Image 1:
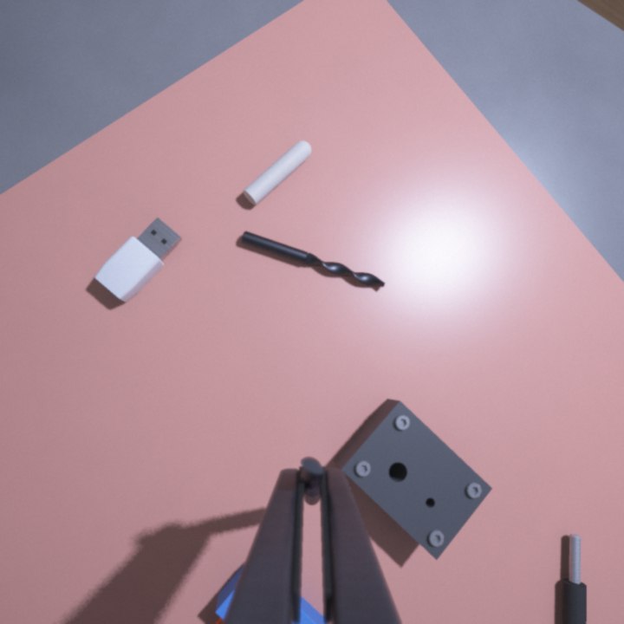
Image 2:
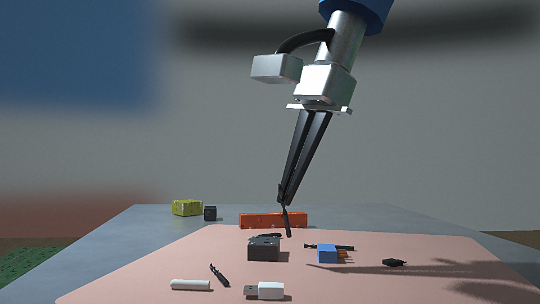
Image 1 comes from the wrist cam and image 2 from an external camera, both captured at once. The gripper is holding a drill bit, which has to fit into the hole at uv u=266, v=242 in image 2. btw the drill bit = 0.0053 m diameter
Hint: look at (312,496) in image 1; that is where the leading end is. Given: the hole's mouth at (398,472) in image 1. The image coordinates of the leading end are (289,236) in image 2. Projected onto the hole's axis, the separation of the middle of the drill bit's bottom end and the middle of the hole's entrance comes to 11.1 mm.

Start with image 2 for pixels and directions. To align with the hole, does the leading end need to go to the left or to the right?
Left
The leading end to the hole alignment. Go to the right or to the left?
Left
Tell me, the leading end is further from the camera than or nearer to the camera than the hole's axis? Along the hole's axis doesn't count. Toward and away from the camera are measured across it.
Nearer
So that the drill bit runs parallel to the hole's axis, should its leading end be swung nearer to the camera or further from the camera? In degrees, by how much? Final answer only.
Nearer, 18°
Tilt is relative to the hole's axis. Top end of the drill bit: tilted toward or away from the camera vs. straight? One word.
toward
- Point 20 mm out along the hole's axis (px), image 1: (416,484)
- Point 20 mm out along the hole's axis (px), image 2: (266,224)
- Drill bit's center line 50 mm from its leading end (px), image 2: (281,194)
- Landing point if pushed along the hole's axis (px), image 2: (289,247)
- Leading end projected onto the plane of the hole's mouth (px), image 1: (308,488)
